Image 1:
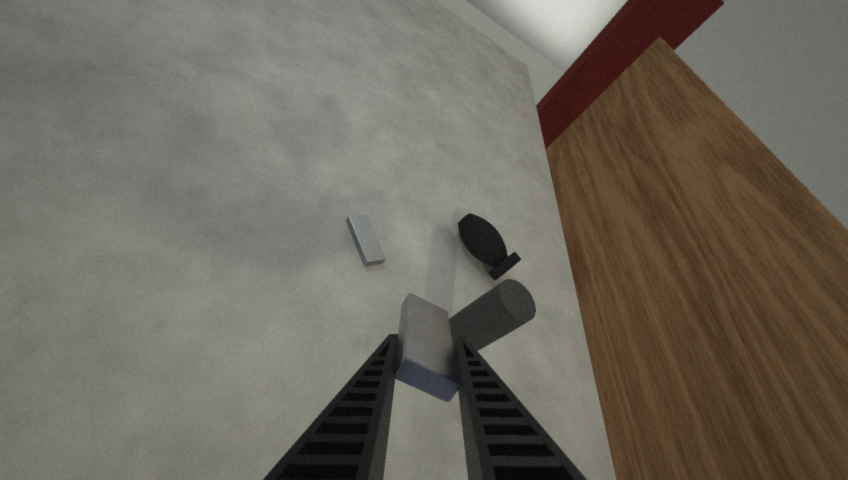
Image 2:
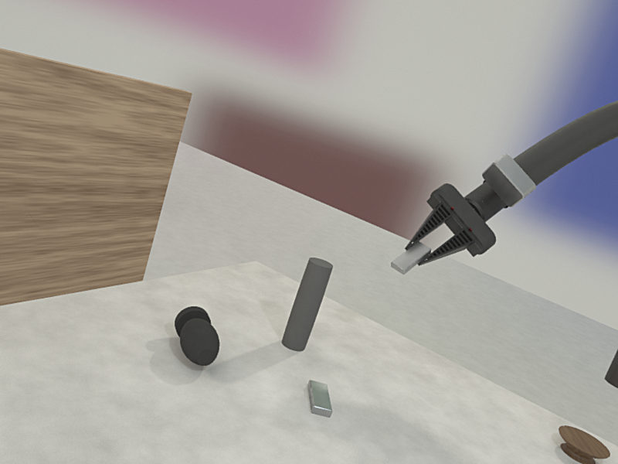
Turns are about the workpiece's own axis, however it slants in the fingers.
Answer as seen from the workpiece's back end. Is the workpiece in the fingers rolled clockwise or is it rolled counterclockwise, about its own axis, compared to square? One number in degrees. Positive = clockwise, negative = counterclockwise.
28

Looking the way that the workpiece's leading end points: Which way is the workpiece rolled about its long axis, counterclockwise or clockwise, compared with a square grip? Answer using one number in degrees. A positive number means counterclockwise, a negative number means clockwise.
-28

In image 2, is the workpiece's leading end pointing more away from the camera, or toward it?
toward

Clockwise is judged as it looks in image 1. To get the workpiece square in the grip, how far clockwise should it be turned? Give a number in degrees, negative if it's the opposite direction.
-28

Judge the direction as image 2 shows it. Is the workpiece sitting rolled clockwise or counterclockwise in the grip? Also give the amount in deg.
counterclockwise, 28 degrees
